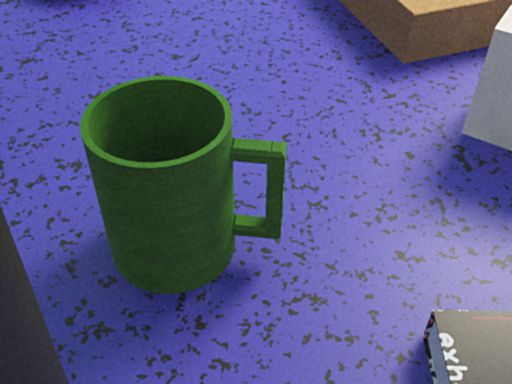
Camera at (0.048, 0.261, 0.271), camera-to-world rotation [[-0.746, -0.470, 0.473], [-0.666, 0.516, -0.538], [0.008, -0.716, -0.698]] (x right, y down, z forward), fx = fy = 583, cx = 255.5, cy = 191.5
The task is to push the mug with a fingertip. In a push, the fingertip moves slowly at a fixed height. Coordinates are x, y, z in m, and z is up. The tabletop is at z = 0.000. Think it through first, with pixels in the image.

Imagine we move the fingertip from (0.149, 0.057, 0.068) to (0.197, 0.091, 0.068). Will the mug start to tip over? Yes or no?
Center of mass: (178, 196)
Path: (372, 177) to (256, 167)
The push is 0.068 m up, and the edge of the base is 0.044 m past the center of mass.
Tipping takes table friction over about 0.6, and most tables have less.
Answer: No
